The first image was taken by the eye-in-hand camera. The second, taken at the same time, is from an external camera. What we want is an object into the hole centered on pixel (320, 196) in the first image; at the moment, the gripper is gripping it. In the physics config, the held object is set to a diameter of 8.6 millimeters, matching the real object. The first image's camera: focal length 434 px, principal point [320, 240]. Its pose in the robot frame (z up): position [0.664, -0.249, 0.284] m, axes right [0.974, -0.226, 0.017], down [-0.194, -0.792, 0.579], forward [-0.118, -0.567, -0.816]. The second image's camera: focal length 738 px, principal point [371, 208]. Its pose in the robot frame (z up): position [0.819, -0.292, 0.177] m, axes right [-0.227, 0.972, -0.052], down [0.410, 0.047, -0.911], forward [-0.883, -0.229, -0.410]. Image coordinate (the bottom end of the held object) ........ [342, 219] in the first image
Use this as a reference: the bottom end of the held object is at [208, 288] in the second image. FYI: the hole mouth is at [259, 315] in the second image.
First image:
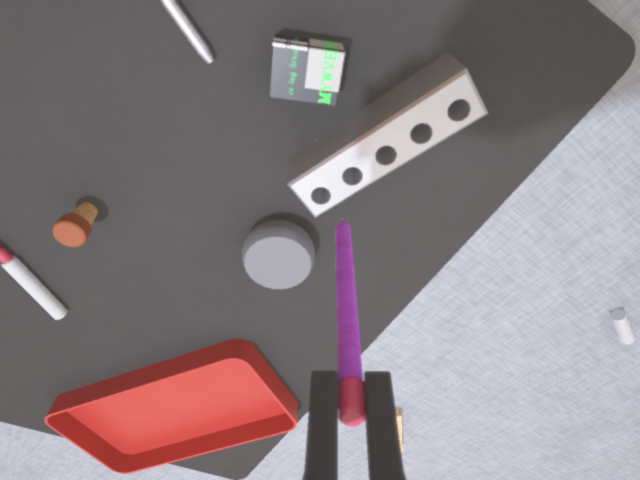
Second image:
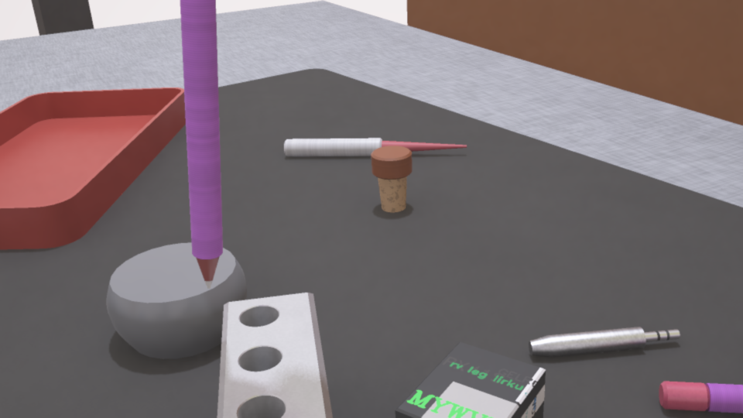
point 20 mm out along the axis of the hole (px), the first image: [321, 213]
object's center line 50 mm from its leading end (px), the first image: [344, 265]
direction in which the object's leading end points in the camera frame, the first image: [0.02, -0.49, 0.87]
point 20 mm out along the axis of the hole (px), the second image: [251, 258]
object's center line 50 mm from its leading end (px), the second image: [202, 124]
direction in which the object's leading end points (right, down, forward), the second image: [-0.06, 0.91, 0.42]
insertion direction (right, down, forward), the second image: [0.05, 0.91, 0.41]
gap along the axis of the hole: 15.0 mm
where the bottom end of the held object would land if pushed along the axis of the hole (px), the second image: [216, 331]
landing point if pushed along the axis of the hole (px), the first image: [340, 206]
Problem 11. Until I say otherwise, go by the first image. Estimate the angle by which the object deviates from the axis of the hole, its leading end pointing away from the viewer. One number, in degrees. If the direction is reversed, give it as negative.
6
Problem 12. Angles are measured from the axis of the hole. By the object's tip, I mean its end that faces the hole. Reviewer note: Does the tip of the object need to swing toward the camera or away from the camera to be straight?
The tip needs to swing 6° toward the camera.
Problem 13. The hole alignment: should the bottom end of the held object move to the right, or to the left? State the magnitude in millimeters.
left, 11.6 mm
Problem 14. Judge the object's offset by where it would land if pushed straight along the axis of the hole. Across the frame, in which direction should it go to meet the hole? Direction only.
left
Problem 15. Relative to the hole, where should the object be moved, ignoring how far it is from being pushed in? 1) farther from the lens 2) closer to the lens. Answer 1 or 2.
2
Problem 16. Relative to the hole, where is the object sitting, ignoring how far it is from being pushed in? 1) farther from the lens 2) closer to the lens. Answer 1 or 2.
1
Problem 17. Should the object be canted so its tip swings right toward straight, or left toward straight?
Left
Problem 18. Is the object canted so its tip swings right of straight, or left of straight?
Right
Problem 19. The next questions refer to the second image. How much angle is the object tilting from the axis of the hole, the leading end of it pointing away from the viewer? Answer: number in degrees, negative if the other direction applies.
2
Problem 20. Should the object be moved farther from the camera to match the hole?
Yes
